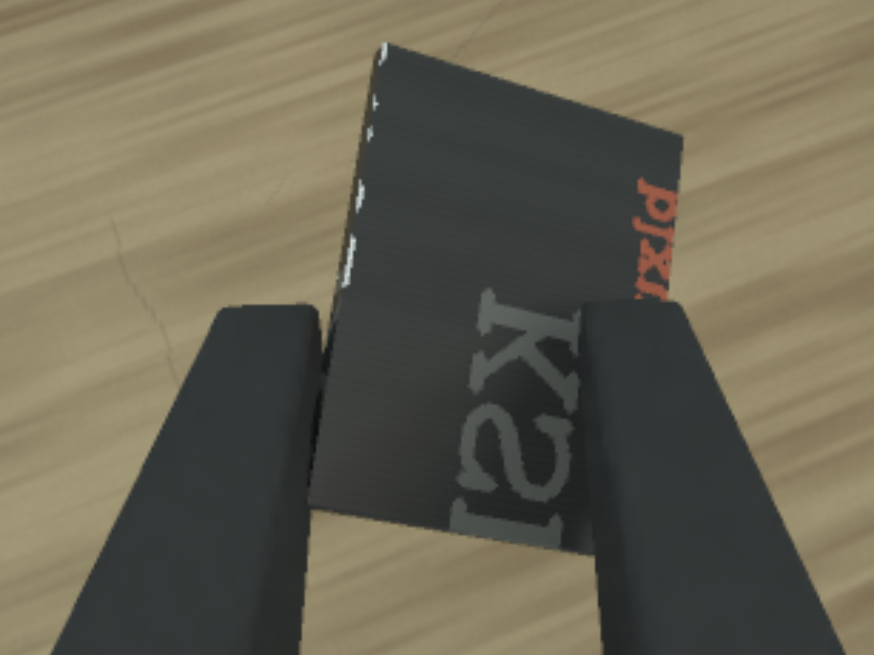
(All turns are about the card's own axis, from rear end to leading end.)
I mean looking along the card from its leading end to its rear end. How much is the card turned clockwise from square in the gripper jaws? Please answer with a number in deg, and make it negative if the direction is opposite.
-23

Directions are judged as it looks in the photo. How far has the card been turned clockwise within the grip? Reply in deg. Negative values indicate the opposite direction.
23

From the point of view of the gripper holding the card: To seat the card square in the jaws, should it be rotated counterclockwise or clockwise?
Counterclockwise
